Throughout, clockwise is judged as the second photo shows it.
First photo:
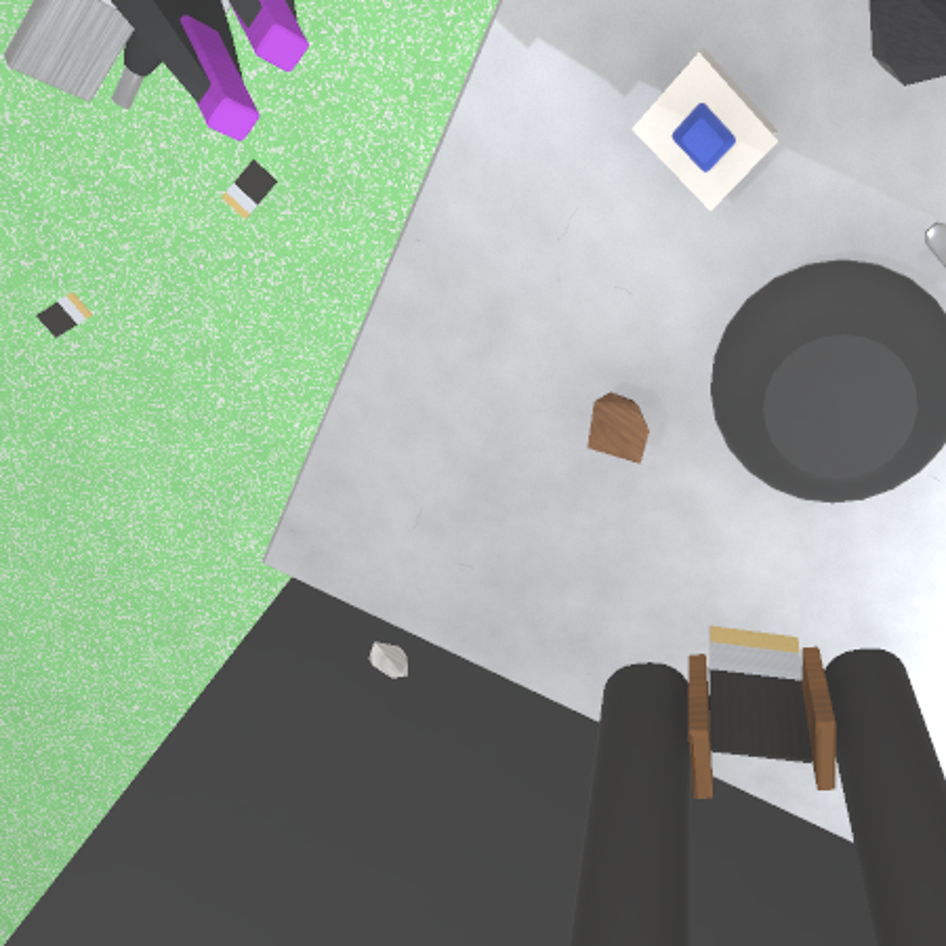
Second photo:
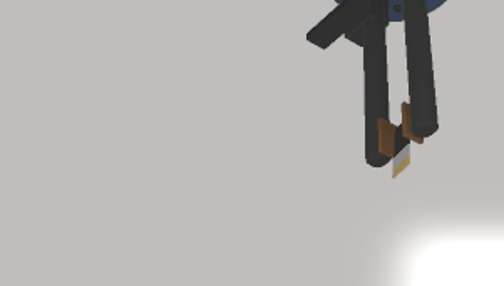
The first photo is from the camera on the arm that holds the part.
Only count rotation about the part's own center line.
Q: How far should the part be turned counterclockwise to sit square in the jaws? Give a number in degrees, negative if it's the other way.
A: -12
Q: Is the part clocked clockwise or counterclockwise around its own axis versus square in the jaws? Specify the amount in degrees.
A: 12° counterclockwise
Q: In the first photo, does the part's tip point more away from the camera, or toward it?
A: Away
